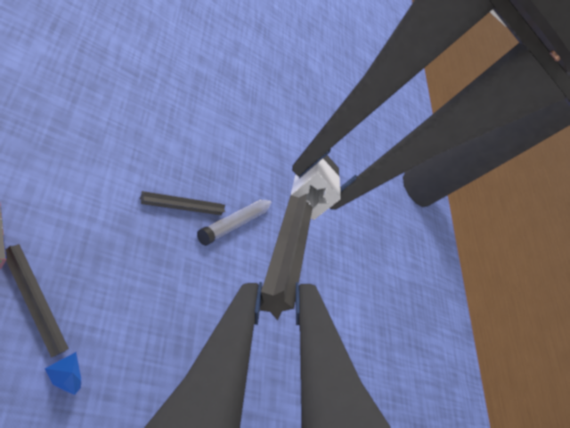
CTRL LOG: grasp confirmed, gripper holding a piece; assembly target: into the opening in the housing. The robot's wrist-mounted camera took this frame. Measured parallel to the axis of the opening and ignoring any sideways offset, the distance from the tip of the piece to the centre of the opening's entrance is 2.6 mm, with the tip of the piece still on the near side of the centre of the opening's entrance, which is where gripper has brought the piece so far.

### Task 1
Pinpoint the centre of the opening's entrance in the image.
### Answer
(315, 197)
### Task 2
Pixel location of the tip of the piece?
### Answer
(299, 204)
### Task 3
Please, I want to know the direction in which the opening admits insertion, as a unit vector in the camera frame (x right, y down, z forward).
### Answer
[0.08, -0.38, 0.92]
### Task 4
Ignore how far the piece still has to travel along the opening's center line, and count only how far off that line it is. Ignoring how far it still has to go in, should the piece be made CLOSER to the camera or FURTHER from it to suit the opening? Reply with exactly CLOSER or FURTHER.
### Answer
CLOSER
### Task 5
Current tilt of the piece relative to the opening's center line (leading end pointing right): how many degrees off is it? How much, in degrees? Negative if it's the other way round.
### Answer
+2
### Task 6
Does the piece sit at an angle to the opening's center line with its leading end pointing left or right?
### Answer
Right
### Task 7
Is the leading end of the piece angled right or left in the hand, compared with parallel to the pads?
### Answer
Right
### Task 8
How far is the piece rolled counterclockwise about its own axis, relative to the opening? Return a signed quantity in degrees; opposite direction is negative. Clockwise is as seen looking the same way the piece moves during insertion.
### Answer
+19
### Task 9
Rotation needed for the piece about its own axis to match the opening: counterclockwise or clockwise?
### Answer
Clockwise
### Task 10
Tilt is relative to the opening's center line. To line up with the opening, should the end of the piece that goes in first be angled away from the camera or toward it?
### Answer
away
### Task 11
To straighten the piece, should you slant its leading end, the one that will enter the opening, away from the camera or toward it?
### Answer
away
